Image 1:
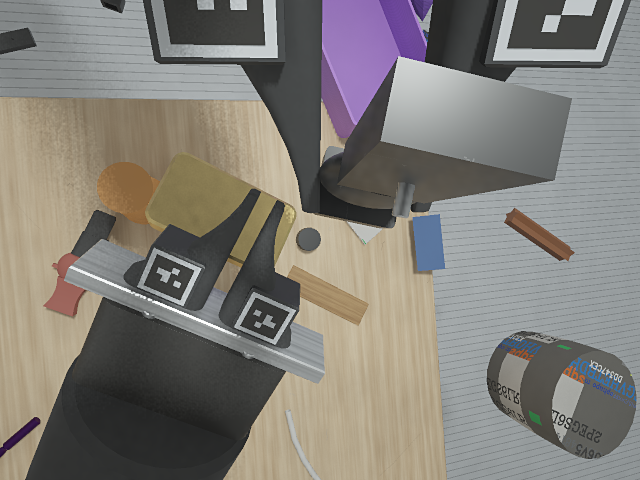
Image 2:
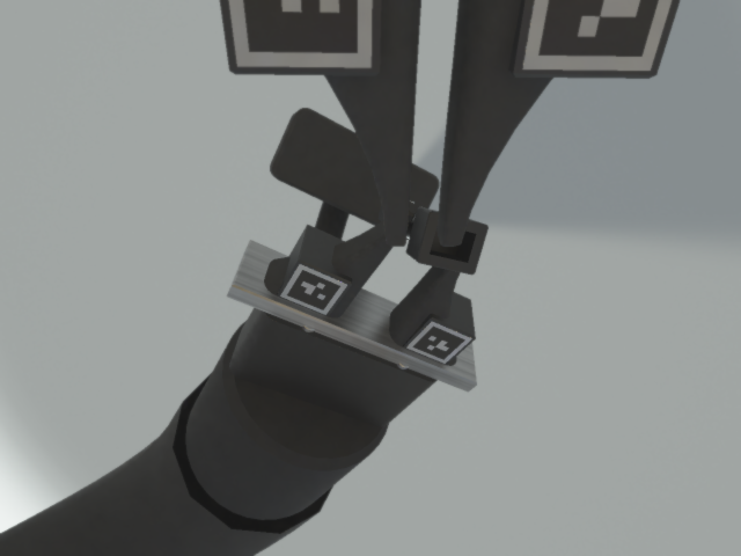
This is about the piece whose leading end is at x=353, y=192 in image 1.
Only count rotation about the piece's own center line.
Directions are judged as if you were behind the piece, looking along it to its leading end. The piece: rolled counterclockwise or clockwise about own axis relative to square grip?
Clockwise
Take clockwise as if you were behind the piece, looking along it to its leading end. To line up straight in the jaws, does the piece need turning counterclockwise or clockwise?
Counterclockwise
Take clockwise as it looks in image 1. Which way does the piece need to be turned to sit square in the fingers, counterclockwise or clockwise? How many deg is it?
Counterclockwise, 12°
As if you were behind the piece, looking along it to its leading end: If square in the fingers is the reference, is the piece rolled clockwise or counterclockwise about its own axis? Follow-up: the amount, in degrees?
Clockwise, 12°
